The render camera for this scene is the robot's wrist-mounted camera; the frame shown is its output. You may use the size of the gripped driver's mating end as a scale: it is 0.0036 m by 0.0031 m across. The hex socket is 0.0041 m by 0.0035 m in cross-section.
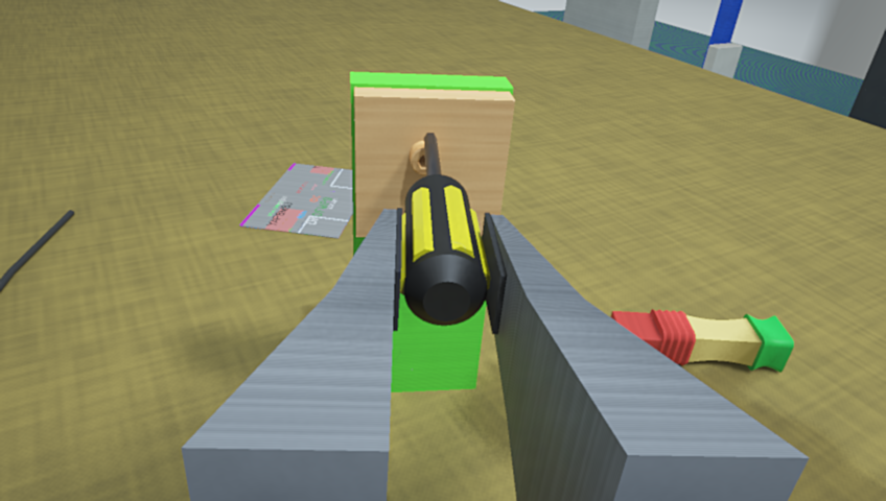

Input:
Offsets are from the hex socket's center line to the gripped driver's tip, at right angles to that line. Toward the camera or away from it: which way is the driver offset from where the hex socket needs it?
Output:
Toward
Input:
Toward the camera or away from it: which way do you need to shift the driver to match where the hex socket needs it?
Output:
Away
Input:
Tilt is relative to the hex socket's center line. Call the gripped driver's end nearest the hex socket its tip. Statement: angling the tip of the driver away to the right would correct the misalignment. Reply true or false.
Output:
false
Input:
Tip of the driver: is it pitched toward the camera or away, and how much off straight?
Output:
Away, 4°
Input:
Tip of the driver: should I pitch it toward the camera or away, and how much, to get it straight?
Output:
Toward, 4°
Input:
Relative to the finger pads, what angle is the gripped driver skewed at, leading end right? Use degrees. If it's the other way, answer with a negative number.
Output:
0
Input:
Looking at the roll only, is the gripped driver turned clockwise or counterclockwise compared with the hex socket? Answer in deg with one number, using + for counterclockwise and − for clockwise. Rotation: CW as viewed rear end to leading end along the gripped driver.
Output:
-1
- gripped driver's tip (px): (430, 137)
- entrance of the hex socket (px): (425, 162)
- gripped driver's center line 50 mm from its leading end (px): (438, 216)
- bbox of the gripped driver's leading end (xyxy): [423, 132, 436, 143]
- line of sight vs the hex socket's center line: 24 degrees
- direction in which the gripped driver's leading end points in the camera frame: [-0.06, -0.49, 0.87]
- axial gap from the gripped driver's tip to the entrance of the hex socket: 0.4 mm
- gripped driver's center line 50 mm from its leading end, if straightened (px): (456, 228)
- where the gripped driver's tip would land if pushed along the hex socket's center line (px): (430, 137)
